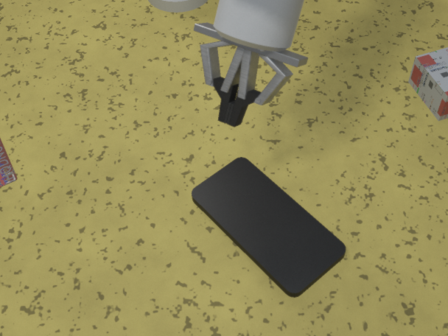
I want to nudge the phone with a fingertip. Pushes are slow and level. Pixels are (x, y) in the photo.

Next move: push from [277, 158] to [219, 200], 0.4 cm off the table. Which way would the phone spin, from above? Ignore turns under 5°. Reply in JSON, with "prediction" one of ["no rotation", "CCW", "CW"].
{"prediction": "CCW"}
